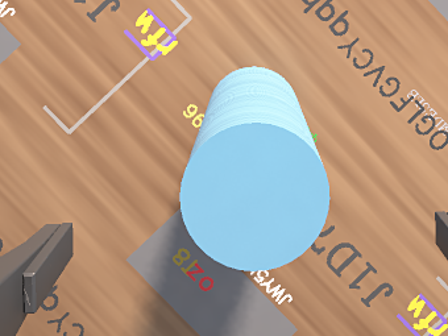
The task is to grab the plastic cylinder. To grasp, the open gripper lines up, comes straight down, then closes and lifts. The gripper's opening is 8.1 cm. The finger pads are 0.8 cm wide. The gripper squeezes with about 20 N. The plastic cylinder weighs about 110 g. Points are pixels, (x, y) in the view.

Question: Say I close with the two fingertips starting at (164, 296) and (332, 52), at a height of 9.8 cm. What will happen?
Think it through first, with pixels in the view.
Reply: Way in: clear.
The fingers overlap it by 1.1 cm from their tips.
Width at the pads: 3.8 cm
Once gripped, the pads press on it head-on.
Weight: about 110 g
Center of mass: (254, 143), 0.3 cm horizontally from the middle of where it's gripped
The pads can hold that.
Answer: It's held firmly, and lifts cleanly.
